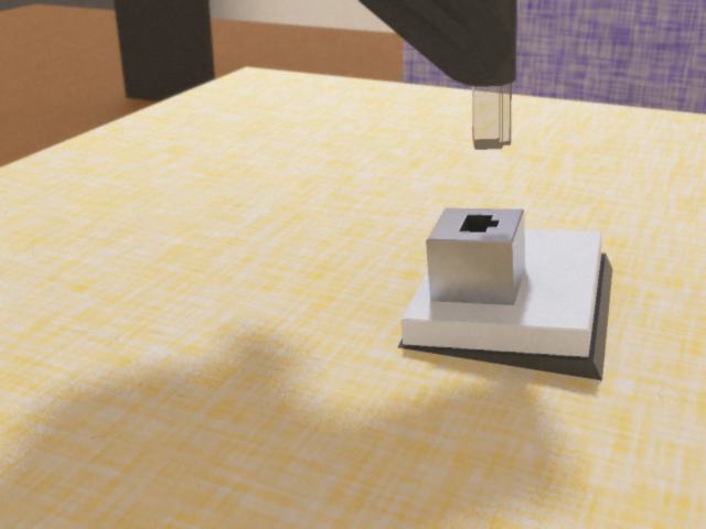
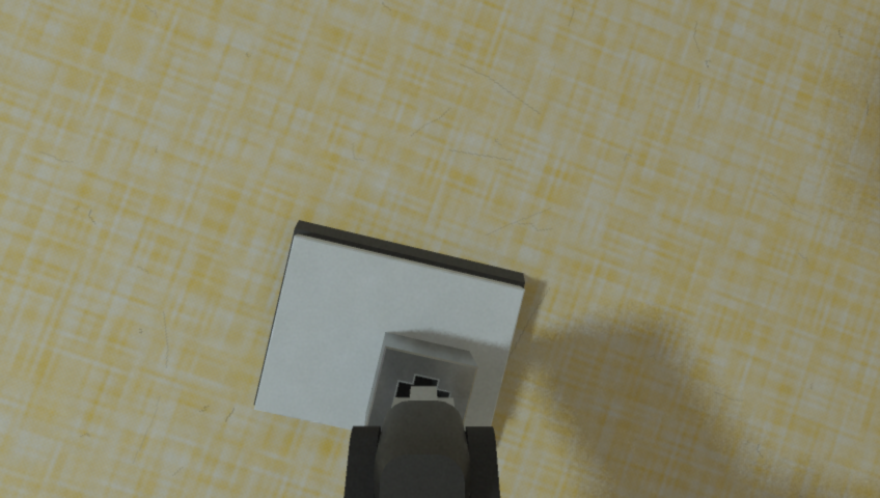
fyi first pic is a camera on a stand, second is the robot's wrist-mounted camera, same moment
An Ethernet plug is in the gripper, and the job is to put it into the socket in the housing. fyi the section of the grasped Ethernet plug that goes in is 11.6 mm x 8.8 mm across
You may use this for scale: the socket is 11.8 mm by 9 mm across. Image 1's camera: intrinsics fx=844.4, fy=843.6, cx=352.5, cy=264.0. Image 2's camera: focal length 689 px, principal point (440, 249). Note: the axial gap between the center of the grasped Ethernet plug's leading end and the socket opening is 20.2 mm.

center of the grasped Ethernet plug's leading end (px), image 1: (487, 144)
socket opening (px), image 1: (476, 223)
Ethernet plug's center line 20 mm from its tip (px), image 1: (487, 59)
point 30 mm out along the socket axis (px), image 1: (471, 106)
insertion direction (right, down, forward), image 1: [0.10, 0.91, 0.41]
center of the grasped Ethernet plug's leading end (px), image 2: (423, 414)
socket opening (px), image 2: (421, 401)
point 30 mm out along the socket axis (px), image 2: (428, 448)
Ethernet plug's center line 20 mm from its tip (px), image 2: (422, 445)
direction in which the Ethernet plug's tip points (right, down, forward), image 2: [-0.02, -0.03, 1.00]
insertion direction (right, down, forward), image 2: [-0.08, -0.07, 0.99]
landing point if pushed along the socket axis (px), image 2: (418, 386)
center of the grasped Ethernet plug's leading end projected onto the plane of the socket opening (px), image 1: (490, 221)
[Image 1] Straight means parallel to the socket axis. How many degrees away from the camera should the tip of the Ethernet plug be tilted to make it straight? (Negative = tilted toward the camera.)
3°
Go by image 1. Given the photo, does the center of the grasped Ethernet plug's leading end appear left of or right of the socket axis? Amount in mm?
3.4 mm right
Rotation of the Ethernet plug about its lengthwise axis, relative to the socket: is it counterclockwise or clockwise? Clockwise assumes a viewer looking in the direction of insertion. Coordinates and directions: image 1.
counterclockwise
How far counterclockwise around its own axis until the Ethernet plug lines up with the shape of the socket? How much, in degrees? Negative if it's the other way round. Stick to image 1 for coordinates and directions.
-13
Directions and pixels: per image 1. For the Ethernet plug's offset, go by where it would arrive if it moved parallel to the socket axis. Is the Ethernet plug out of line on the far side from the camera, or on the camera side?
On the far side from the camera, 0.7 mm.
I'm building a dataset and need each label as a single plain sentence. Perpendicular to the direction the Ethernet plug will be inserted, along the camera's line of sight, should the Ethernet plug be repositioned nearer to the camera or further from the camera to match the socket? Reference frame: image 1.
It should be repositioned nearer to the camera.
